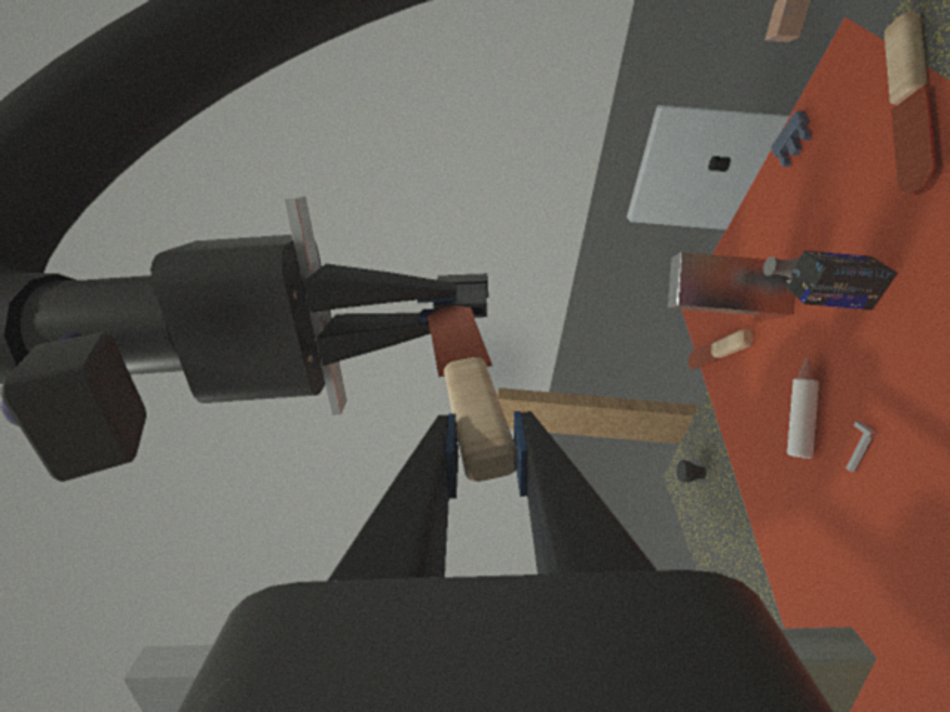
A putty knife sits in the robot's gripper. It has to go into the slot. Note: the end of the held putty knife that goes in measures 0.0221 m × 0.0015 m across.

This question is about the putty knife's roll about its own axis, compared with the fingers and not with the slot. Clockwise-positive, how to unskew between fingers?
+5.6°
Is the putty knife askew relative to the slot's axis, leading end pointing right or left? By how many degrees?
10.3 degrees left
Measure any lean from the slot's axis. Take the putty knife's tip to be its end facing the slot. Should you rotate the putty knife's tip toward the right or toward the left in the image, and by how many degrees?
Toward the right, 10.3°
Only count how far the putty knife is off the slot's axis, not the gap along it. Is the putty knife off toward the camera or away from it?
toward
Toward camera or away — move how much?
1.4 mm away from the camera.
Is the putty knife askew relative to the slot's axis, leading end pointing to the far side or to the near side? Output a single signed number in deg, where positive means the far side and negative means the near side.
-3.7
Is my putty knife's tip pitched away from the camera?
No.
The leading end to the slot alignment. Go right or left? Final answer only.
Right
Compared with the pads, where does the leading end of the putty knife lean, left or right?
Left
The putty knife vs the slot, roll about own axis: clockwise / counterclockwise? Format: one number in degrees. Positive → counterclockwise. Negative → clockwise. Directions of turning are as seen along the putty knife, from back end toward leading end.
6.1
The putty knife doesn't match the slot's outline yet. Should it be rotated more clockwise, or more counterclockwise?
It should be rotated more clockwise.
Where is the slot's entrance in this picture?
(460, 311)
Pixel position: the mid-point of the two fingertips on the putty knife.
(485, 433)
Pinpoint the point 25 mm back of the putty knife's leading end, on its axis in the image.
(453, 328)
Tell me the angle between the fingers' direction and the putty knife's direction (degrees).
10.6
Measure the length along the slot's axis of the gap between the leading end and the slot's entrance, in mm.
1.1
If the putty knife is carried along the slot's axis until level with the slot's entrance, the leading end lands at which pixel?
(447, 306)
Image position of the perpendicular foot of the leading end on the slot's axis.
(460, 312)
